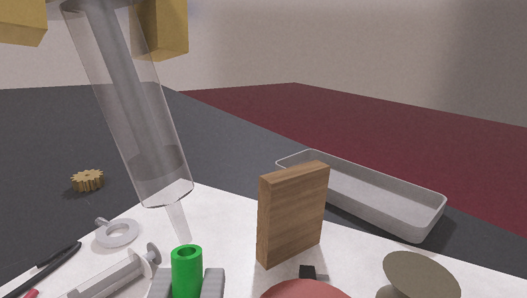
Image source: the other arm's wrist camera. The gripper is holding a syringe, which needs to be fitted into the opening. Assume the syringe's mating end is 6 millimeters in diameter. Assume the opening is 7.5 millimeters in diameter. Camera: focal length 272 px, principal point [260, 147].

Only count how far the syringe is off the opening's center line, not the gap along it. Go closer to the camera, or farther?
Farther.
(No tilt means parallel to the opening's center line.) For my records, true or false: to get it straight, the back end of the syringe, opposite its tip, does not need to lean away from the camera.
False
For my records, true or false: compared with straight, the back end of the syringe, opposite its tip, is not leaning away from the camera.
True
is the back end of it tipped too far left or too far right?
left
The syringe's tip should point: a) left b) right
a
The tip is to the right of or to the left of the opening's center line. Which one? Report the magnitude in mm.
0 mm
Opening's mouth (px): [186, 251]
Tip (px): [186, 241]
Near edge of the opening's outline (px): [186, 256]
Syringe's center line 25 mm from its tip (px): [165, 186]
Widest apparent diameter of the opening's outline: 19 px
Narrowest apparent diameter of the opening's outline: 9 px
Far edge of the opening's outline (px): [186, 247]
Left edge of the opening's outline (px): [176, 252]
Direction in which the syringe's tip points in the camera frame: [0.22, 0.92, 0.32]
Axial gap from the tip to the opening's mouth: 5 mm
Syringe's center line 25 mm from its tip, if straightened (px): [184, 179]
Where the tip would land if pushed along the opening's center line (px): [186, 253]
